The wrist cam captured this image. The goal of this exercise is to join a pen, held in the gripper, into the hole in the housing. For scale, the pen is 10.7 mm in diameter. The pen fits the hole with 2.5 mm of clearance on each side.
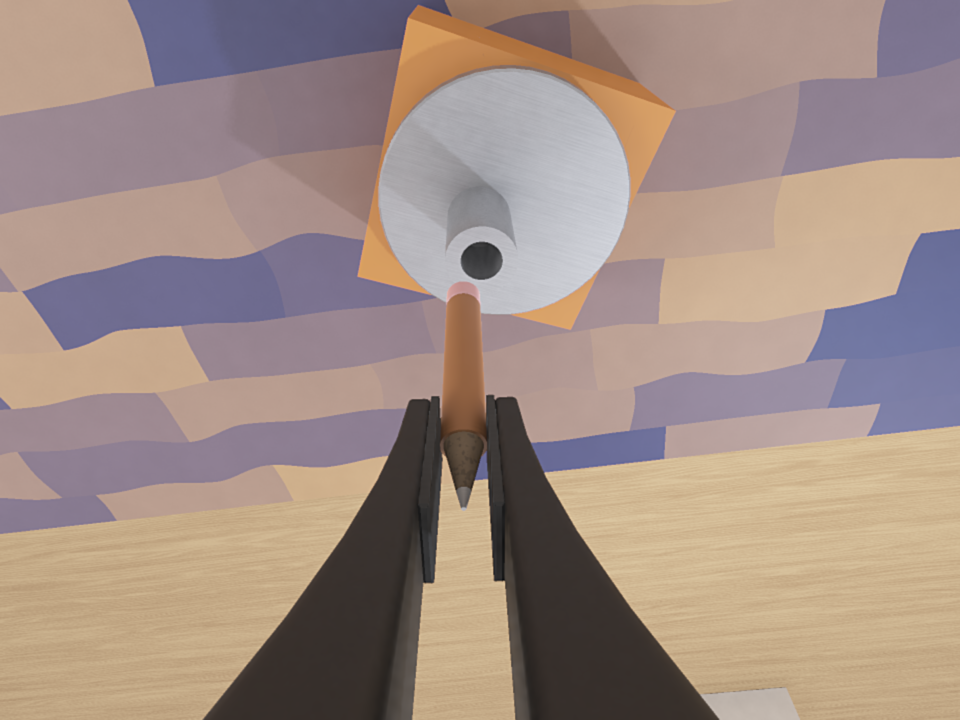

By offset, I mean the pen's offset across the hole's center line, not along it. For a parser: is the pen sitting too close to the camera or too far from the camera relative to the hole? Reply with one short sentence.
It is too close to the camera.
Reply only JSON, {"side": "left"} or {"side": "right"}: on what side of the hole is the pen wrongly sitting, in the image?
{"side": "left"}
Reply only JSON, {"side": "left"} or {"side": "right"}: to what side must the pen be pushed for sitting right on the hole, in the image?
{"side": "right"}
